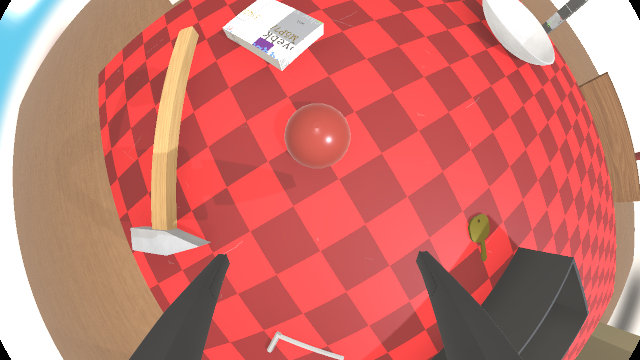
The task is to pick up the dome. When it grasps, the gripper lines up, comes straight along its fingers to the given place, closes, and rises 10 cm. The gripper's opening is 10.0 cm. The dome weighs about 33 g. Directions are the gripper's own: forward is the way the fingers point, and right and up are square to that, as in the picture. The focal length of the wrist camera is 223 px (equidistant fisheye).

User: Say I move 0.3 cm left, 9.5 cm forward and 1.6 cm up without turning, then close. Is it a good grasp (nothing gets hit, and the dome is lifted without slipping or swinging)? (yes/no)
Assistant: no

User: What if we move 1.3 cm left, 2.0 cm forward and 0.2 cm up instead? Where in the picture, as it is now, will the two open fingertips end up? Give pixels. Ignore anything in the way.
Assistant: (219, 232) and (386, 232)

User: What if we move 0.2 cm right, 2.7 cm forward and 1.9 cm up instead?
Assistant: (239, 203) and (411, 200)

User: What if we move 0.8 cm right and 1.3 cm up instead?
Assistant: (235, 240) and (436, 235)

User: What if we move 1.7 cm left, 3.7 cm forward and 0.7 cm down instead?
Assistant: (226, 226) and (372, 227)
